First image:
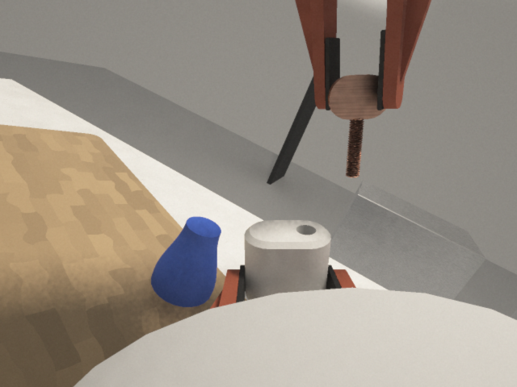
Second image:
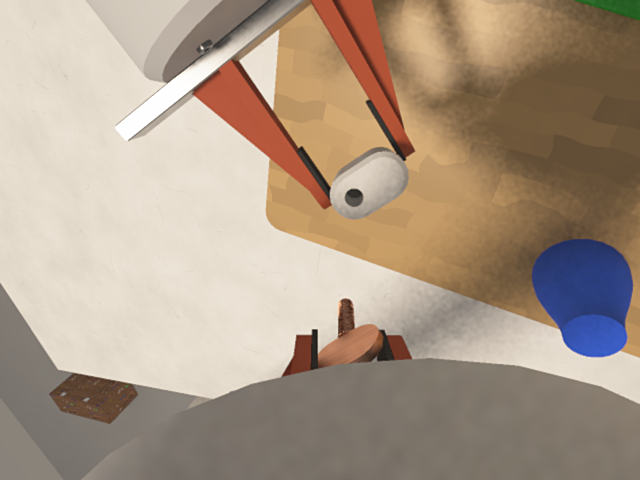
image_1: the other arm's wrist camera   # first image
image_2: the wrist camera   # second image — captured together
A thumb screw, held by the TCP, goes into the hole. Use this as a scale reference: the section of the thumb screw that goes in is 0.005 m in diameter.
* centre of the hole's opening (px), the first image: (306, 229)
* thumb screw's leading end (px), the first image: (352, 175)
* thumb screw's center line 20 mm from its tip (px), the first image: (356, 120)
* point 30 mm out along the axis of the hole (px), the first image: (312, 129)
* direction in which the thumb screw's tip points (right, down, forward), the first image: [0.03, 0.92, 0.38]
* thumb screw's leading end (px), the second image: (345, 304)
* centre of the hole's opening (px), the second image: (354, 197)
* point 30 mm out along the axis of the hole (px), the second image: (353, 221)
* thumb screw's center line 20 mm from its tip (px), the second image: (346, 337)
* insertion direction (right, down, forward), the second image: [0.09, -0.29, 0.95]
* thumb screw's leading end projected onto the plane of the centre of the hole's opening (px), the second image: (346, 295)
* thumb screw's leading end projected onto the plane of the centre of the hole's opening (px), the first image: (350, 193)

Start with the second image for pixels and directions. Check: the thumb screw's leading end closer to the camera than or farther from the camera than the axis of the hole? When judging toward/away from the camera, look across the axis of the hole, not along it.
farther

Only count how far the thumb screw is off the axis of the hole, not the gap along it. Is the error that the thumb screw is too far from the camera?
Yes

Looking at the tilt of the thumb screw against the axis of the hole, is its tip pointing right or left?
left

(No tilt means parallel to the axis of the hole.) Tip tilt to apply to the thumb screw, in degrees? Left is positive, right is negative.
-2°

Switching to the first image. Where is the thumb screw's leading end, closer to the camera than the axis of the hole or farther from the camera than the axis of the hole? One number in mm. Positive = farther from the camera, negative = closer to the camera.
30

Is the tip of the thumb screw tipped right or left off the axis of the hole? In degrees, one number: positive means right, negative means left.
2

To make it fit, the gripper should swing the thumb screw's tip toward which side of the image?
Left

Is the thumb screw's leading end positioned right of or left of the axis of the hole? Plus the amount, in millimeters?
13 mm right

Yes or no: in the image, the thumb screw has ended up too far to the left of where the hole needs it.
No
